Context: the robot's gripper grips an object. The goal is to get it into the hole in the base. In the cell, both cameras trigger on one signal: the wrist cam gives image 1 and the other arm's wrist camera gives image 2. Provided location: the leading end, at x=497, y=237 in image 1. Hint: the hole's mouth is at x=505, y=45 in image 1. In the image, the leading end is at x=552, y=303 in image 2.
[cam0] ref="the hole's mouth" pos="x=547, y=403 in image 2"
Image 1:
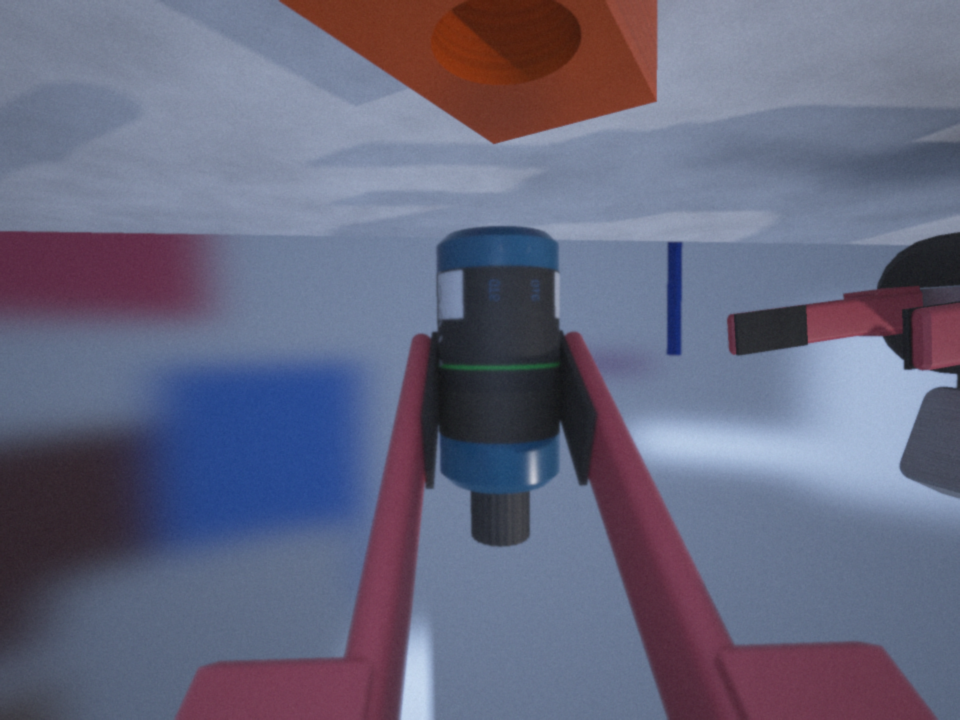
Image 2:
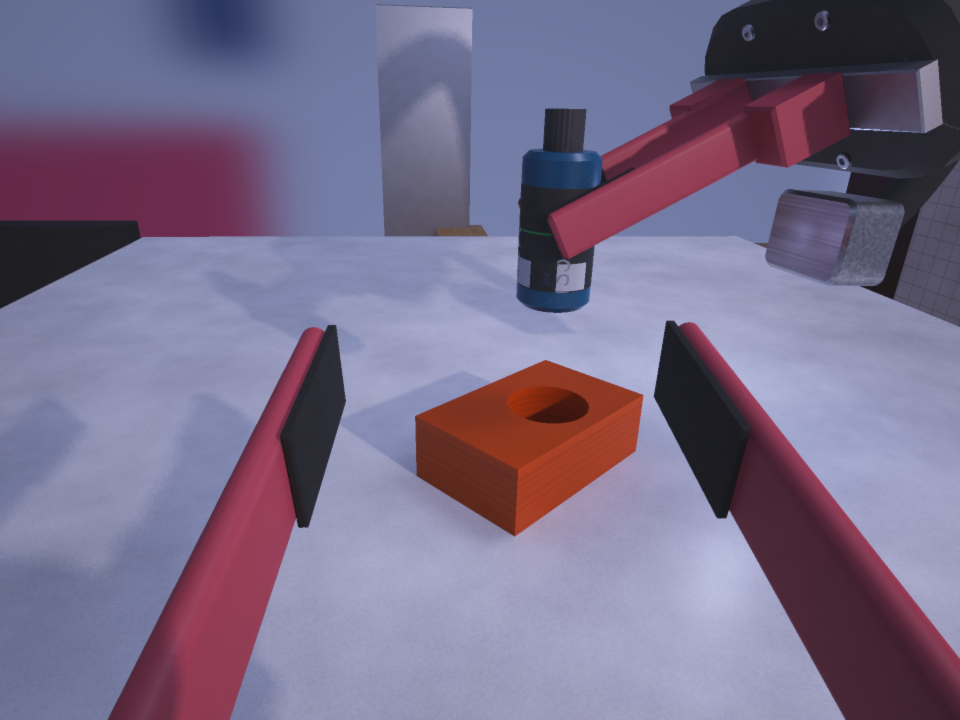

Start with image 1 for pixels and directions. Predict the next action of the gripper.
Move the object 0.21 cm to the right. Then slide it straight in.
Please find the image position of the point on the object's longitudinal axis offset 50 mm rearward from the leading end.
x=499, y=481
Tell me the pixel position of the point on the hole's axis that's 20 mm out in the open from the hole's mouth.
x=506, y=149
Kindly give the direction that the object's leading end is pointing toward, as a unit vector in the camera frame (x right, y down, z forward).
[-0.01, -1.00, -0.05]
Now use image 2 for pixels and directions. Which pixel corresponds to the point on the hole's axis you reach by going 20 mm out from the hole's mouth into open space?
x=551, y=352
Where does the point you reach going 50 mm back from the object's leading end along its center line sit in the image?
x=563, y=147
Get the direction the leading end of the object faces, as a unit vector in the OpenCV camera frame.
[-0.02, 0.92, 0.39]
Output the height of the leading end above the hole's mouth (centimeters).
3.73 cm
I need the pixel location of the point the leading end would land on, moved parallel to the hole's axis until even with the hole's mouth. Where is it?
x=545, y=401
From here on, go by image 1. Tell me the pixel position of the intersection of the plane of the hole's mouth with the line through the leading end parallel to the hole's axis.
x=495, y=46
